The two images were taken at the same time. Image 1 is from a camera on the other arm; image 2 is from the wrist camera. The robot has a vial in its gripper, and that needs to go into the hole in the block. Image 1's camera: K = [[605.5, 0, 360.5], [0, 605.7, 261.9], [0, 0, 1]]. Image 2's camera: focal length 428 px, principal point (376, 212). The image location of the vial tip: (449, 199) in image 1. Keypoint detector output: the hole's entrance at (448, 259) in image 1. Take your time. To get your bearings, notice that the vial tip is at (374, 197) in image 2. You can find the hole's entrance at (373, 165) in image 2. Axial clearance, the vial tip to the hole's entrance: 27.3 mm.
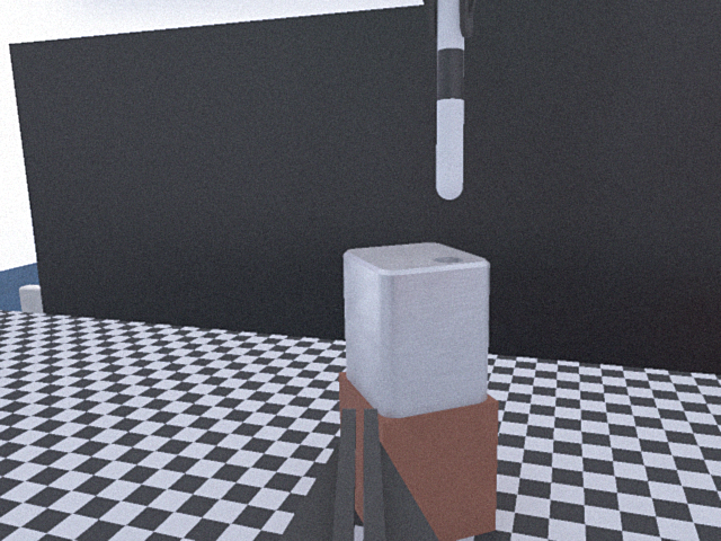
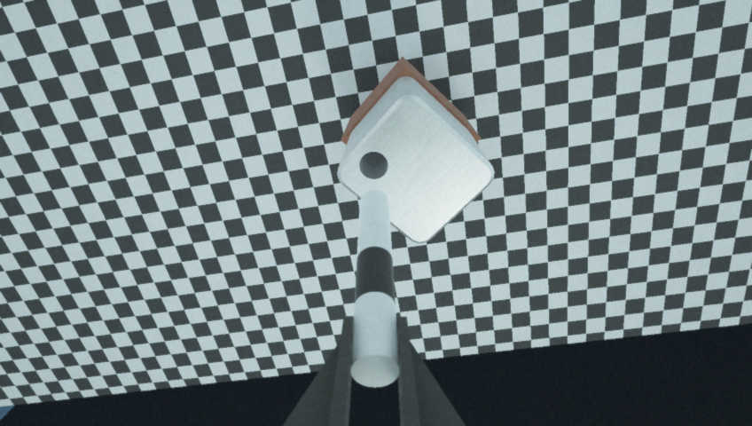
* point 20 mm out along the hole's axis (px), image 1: (448, 216)
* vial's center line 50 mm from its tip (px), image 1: (450, 87)
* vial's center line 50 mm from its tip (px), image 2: (374, 272)
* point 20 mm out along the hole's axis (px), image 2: (371, 180)
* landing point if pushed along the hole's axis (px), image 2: (376, 175)
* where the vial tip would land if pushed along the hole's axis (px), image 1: (449, 257)
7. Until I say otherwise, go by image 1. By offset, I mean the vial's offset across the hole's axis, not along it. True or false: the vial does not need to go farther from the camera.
True
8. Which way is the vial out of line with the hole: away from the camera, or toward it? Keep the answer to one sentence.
It is out of line away from the camera.
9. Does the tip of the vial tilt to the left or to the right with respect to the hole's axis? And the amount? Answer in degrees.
0°
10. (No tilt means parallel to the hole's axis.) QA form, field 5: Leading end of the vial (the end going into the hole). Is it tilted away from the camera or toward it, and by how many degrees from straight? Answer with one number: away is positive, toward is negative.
-7°
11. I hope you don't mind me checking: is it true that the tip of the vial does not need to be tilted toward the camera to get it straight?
Yes
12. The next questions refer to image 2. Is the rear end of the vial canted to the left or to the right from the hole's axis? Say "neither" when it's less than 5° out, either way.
neither
